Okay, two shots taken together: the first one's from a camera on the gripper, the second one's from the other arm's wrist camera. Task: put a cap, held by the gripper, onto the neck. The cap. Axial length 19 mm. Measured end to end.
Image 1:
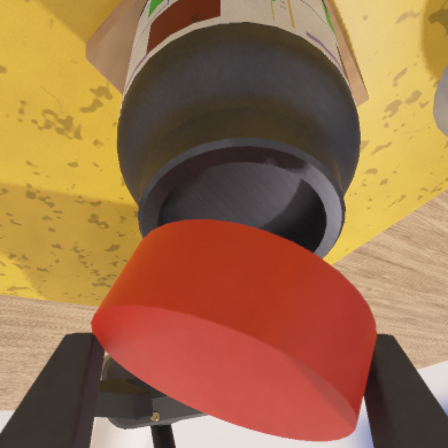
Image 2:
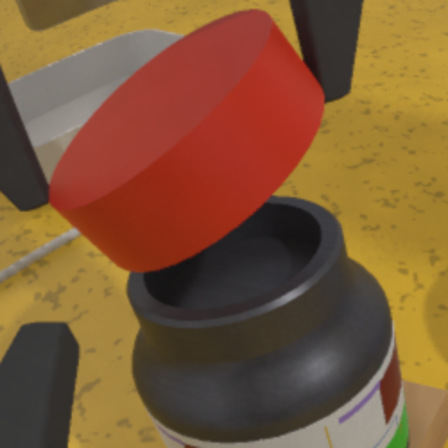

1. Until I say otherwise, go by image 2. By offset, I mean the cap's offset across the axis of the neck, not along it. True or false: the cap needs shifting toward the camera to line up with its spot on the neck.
False
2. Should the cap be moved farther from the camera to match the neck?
Yes
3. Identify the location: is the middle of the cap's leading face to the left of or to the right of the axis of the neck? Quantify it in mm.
1.1 mm right
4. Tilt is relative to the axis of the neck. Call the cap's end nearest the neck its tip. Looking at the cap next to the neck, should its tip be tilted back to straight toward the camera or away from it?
Its tip should be tilted back toward the camera.
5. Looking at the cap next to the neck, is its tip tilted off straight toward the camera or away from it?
Its tip is tilted off away from the camera.
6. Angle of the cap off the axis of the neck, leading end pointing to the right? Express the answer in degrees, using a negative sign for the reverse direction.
21.7
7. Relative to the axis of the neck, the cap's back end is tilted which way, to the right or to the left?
Left
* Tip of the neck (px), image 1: (242, 234)
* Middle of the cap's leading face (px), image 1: (249, 313)
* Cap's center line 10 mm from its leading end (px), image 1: (233, 350)
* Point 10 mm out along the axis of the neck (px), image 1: (243, 266)
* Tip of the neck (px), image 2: (230, 250)
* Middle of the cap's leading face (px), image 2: (208, 165)
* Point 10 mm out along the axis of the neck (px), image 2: (218, 213)
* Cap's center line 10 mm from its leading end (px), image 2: (179, 131)
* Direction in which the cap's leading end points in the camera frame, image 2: [0.51, 0.56, 0.66]
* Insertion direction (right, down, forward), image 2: [0.19, 0.76, 0.62]
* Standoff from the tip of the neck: 22.3 mm
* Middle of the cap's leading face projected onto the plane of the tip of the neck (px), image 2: (236, 252)
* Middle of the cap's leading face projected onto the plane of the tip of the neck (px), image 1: (245, 239)
